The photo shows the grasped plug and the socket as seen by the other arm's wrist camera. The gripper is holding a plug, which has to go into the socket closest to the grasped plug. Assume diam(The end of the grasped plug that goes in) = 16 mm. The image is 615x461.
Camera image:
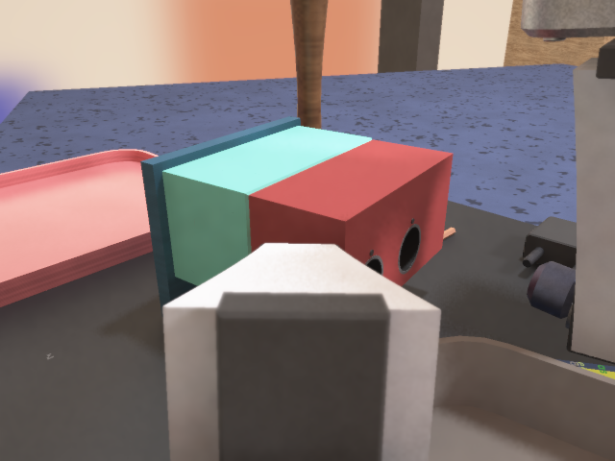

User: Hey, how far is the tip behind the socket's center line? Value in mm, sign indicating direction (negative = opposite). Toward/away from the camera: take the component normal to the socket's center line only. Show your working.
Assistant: Tip at [534, 280], socket at [409, 249]
Gap along the axis ≈ 41.8 mm
Pushed straight in, it lands at [416, 247]
Its miss has a component of 5.7 px away from the viewer
Scale that way ≈ 0.97 px/mm
Offset = 5.7 / 0.97 = 5.9 mm
Answer: 5.9
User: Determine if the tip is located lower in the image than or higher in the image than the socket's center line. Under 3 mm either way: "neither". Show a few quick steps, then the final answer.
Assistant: Tip at [534, 280], socket at [409, 249]
Gap along the axis ≈ 41.8 mm
Pushed straight in, it lands at [416, 247]
Its miss has a component of 2.9 px toward the top of the picture
Scale that way ≈ 2.76 px/mm
Offset = 2.9 / 2.76 = 1.1 mm
Answer: neither
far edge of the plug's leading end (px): [538, 281]
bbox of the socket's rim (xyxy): [399, 226, 419, 271]
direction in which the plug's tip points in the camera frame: [-0.75, -0.35, 0.57]
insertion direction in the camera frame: [-0.82, -0.24, 0.52]
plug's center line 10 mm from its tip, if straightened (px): [567, 290]
